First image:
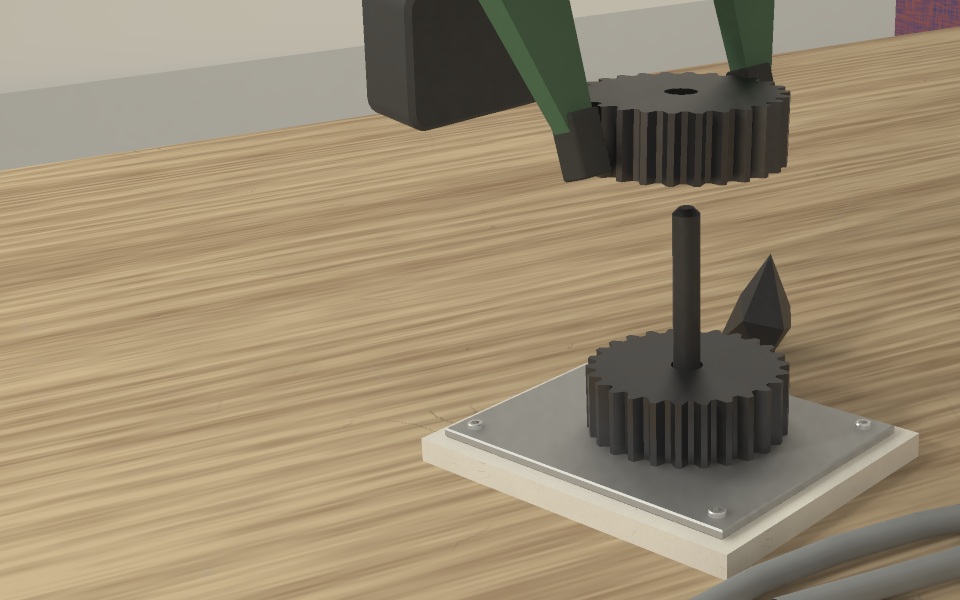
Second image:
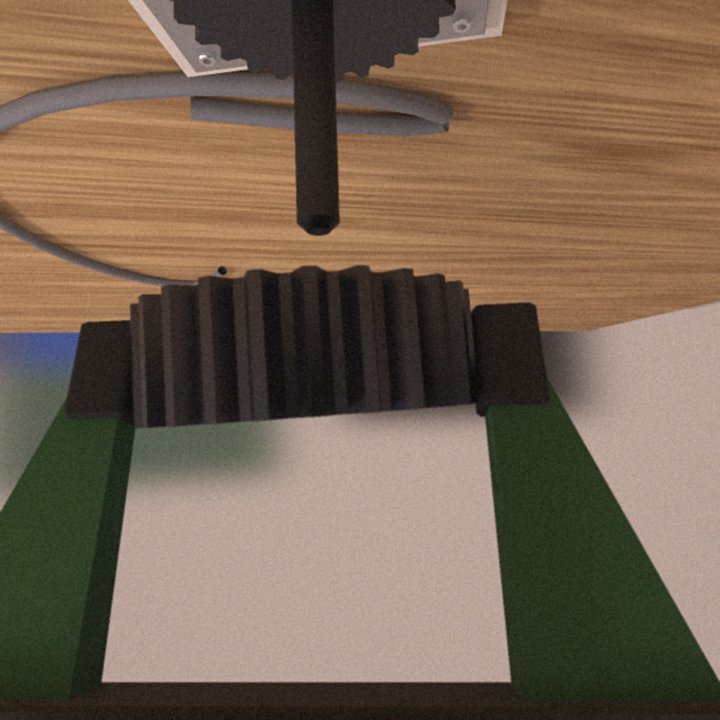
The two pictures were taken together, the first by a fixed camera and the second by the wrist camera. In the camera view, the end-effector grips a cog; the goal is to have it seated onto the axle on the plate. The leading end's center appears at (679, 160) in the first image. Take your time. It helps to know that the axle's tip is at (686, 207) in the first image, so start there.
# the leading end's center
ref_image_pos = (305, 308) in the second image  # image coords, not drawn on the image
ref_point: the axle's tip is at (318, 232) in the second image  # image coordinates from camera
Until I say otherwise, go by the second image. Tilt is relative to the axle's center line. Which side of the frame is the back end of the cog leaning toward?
Right

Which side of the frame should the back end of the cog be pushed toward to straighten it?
Left

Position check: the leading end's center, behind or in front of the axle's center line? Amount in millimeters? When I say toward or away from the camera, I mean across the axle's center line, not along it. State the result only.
Behind, 1 mm
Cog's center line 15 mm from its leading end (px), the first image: (680, 97)
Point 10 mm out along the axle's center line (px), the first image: (686, 166)
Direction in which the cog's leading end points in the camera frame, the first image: [0.02, 0.95, 0.32]
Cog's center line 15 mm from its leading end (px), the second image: (311, 405)
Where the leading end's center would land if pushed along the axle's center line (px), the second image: (303, 233)
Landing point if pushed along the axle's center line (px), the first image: (679, 209)
